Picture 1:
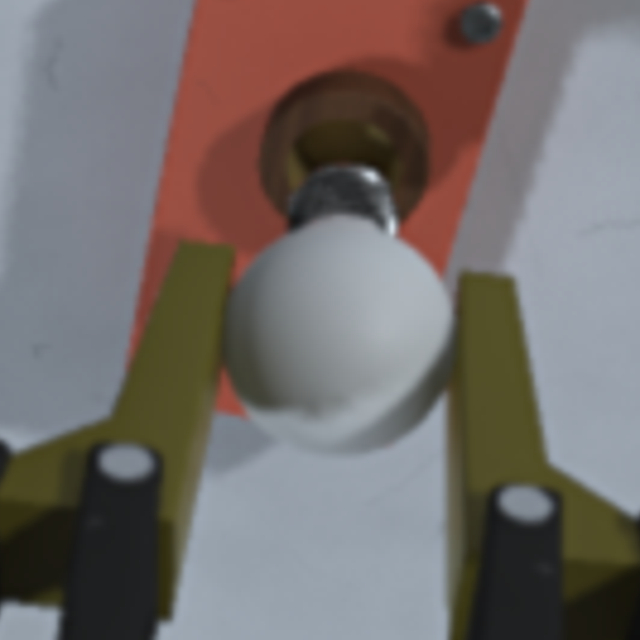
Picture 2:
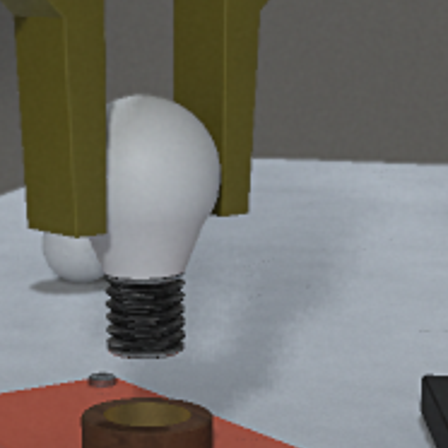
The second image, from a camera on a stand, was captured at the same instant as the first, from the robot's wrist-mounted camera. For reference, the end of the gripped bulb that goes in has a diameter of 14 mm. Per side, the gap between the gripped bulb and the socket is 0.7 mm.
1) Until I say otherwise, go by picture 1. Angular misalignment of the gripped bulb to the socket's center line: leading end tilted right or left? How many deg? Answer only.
2° left
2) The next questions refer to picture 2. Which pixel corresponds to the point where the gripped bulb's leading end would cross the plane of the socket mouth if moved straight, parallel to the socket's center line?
(146, 415)
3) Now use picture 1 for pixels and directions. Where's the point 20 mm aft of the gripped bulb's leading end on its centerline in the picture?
(340, 292)
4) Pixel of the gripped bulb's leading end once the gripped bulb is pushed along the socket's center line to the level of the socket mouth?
(348, 167)
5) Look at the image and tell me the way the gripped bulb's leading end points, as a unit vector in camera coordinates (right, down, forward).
[-0.04, -0.53, 0.85]
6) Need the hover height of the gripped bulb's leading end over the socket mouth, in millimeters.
11.9
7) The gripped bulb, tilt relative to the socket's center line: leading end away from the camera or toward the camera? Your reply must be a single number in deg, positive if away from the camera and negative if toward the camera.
1
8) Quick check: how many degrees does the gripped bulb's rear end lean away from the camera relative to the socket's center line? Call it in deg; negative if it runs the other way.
-1
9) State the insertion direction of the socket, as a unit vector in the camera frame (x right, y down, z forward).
[0.00, -0.53, 0.85]
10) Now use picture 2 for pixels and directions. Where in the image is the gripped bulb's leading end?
(146, 349)
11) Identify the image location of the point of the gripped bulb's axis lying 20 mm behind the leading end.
(143, 234)
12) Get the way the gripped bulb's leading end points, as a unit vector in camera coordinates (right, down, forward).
[0.02, 0.95, 0.32]
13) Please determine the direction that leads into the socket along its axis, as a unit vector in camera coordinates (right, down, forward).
[0.00, 0.96, 0.29]
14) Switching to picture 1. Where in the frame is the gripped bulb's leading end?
(343, 210)
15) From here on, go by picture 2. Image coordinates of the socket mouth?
(147, 414)
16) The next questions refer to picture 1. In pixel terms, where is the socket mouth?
(343, 169)
